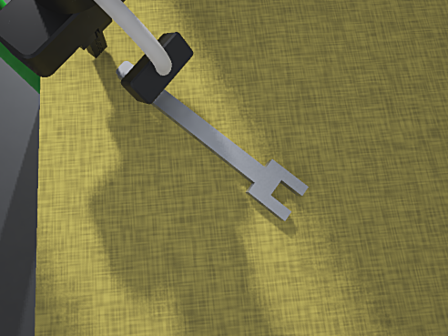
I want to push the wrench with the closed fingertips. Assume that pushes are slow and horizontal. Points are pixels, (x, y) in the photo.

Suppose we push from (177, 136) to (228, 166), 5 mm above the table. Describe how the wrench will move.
It slides along with almost no turn.
